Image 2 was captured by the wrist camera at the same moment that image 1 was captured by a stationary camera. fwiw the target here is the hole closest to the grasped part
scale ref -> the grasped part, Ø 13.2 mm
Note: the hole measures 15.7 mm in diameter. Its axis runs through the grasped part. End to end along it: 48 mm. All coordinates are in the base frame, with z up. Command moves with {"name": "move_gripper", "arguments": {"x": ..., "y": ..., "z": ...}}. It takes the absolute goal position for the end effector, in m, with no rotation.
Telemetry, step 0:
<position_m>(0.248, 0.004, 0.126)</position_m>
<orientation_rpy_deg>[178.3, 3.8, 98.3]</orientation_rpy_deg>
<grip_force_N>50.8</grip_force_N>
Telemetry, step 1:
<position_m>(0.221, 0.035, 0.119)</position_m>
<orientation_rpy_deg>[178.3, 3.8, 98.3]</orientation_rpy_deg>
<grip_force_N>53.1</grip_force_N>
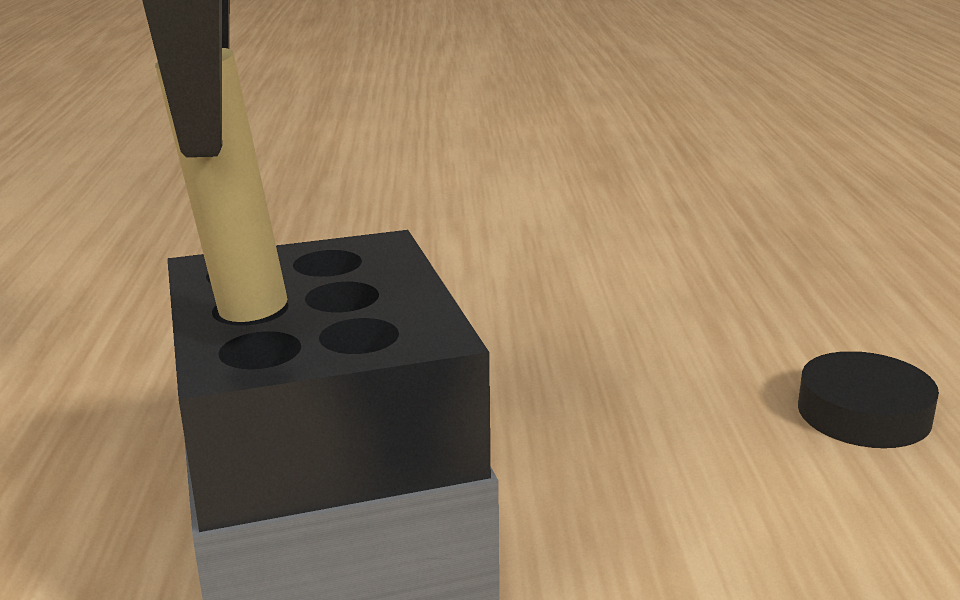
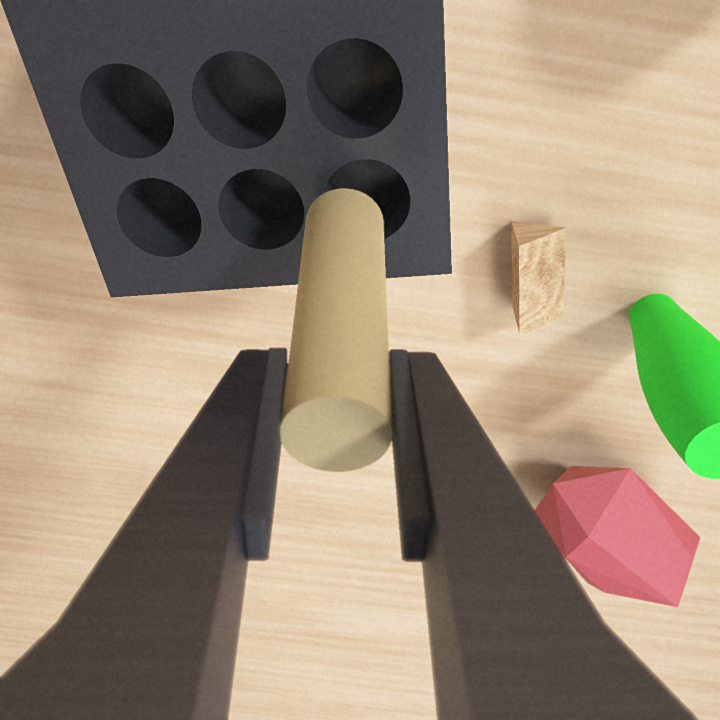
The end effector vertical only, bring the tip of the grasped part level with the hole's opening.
{"name": "move_gripper", "arguments": {"x": 0.221, "y": 0.035, "z": 0.111}}
